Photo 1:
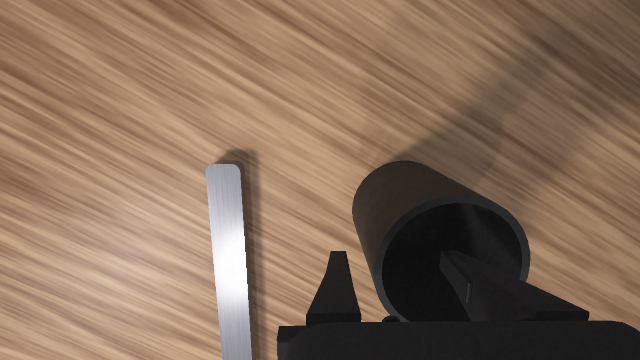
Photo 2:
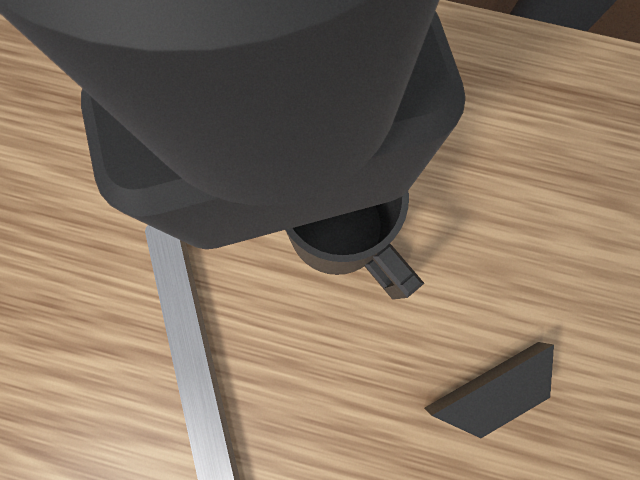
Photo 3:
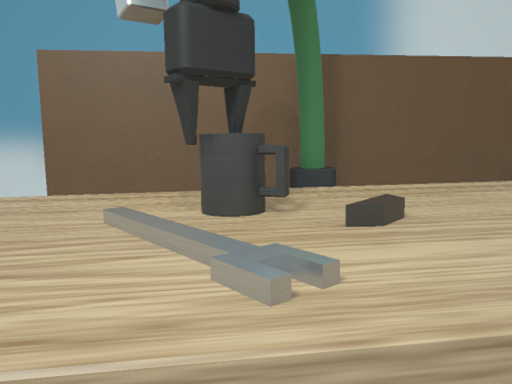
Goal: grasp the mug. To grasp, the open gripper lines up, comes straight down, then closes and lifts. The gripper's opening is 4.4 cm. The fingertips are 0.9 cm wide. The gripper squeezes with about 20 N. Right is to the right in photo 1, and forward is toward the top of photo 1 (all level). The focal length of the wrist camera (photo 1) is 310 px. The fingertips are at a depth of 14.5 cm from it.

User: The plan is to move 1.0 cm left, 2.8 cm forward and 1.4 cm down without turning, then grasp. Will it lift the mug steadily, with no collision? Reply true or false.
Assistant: false

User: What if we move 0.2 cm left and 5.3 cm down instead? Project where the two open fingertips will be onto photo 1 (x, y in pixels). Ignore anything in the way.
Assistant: [334, 219] and [403, 219]

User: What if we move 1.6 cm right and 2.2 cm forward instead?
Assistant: [382, 214] and [479, 214]

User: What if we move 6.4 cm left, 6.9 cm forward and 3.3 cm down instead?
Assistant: [217, 106] and [303, 106]
